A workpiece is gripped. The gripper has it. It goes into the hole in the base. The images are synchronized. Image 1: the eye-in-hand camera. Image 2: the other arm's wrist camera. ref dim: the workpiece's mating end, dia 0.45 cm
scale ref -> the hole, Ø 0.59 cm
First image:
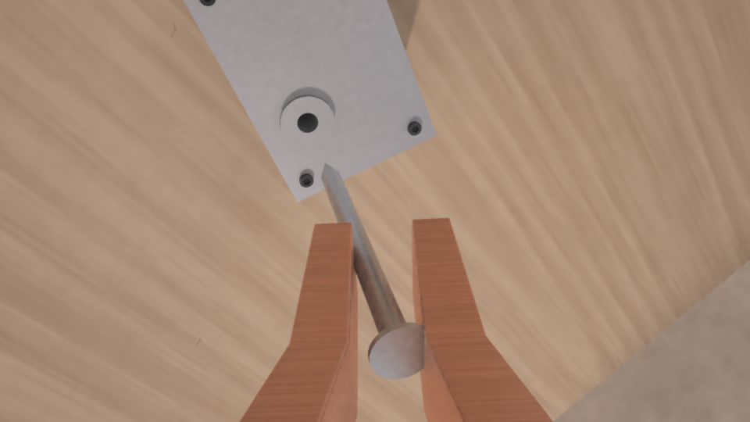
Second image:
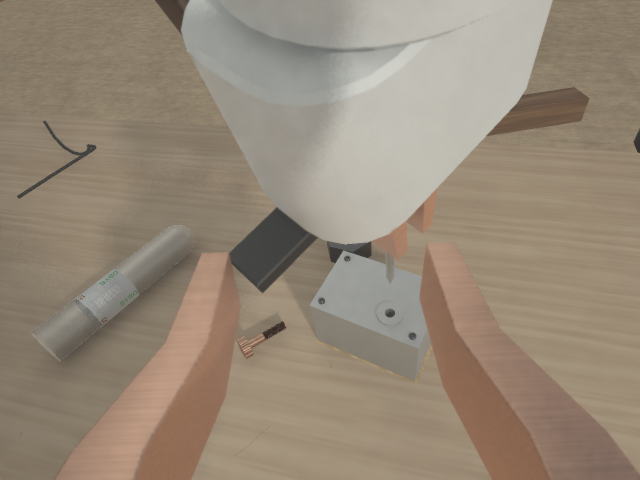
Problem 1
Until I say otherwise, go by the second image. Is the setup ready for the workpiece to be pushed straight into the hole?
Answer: Yes. It's lined up and straight, so slide it straight in.
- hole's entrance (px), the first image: (307, 122)
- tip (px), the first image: (325, 164)
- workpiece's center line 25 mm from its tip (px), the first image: (347, 217)
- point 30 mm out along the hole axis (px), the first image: (326, 169)
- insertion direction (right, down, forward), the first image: [-0.23, -0.49, 0.84]
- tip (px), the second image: (390, 283)
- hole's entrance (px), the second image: (389, 313)
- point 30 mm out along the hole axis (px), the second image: (390, 281)
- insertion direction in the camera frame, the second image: [0.11, 0.66, 0.74]
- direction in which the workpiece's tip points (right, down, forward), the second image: [0.11, 0.66, 0.74]
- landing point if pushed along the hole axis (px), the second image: (389, 312)
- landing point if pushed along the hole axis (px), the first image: (308, 122)
